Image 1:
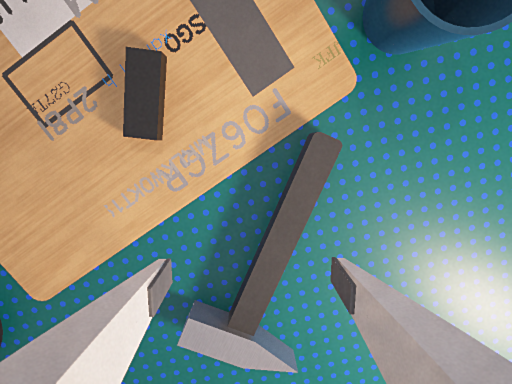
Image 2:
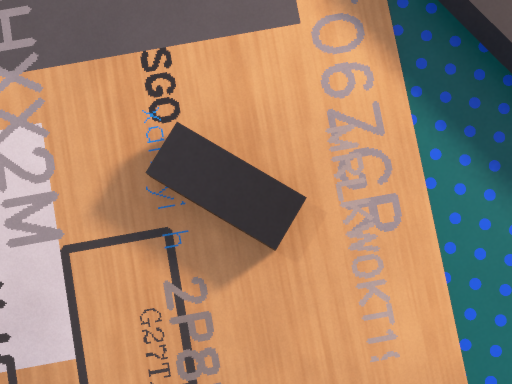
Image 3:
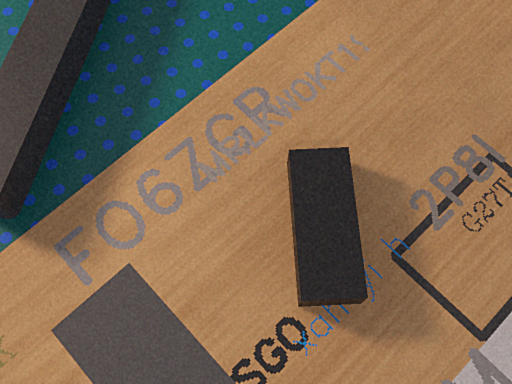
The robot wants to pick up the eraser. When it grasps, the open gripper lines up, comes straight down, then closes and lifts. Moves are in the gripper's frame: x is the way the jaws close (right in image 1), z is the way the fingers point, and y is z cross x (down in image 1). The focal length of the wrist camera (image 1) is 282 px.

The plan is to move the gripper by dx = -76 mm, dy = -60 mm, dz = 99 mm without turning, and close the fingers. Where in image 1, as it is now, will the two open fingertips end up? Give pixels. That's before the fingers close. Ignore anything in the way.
(99, 132) and (193, 132)

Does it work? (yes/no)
yes

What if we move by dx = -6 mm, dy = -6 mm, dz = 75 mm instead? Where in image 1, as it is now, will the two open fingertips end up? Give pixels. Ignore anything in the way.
(192, 212) and (291, 212)

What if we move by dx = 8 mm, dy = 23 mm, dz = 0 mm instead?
(193, 319) and (346, 317)

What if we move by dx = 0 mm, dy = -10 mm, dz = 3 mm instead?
(172, 245) and (329, 244)

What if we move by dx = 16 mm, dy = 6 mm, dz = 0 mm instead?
(209, 283) and (365, 282)
